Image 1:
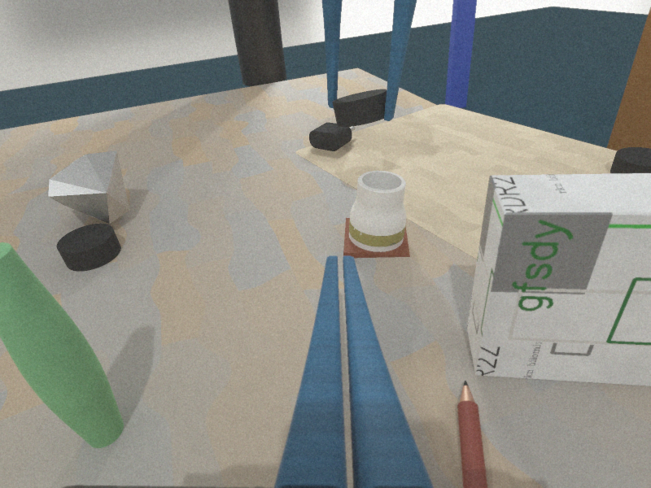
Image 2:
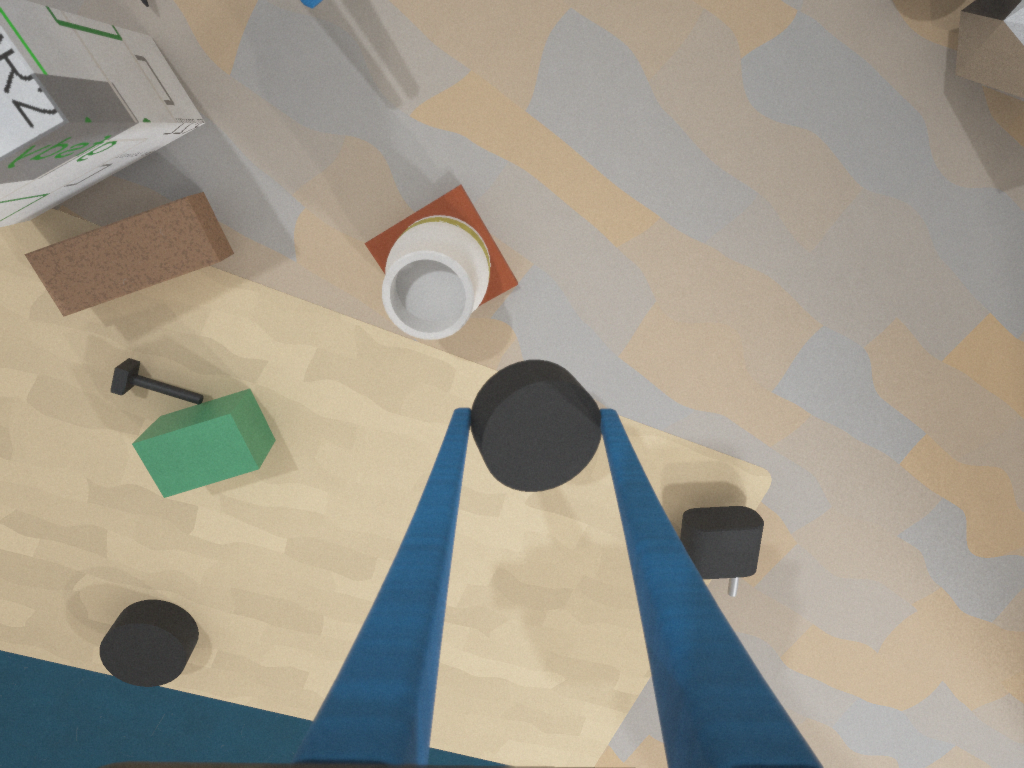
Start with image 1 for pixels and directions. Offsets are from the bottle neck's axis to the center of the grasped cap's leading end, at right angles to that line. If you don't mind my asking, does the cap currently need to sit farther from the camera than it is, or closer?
closer
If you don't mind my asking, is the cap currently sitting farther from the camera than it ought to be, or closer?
farther
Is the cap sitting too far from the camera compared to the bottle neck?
Yes
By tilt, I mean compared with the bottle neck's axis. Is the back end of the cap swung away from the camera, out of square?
Yes
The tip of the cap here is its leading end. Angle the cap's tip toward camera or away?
away
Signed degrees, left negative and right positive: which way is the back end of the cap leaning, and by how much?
-14.7°
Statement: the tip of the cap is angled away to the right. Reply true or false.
true
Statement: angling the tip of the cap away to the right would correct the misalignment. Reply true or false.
false
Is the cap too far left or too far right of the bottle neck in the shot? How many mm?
Left, 15.4 mm
